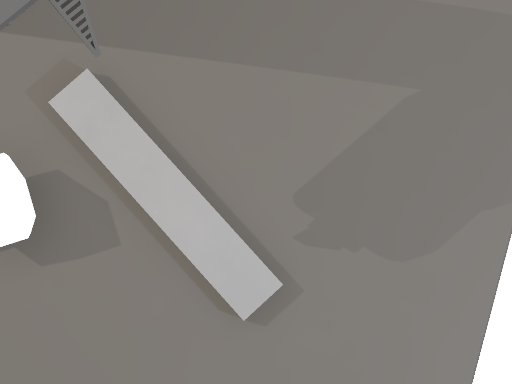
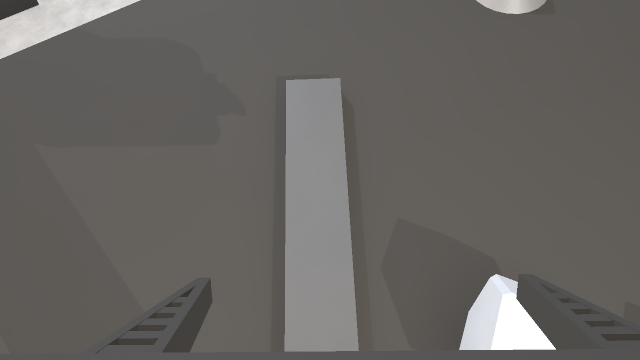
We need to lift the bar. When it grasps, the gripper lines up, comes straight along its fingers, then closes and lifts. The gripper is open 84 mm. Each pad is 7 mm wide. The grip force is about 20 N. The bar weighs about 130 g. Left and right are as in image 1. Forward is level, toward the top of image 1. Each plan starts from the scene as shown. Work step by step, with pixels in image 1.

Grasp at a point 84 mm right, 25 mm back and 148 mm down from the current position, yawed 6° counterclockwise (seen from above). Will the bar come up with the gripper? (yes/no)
Open fingertips: (161, 207) and (231, 134)
Their height above the table: 7 mm
Way in: a finger hits the bar at (148, 200).
Answer: no

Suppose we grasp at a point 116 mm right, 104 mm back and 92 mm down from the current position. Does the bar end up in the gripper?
Open fingertips: (188, 304) and (275, 229)
Their height above the table: 62 mm
Way in: clear.
Between the pads: nothing. They close 60 mm short of it.
Answer: No.

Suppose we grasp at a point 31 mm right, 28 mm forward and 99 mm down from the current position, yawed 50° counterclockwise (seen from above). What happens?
Open fingertips: (122, 40) and (121, 147)
Their height above the table: 55 mm
Way in: clear.
Between the pads: nothing. They close 61 mm to the side of it.
Answer: The fingers miss it, and close on air.
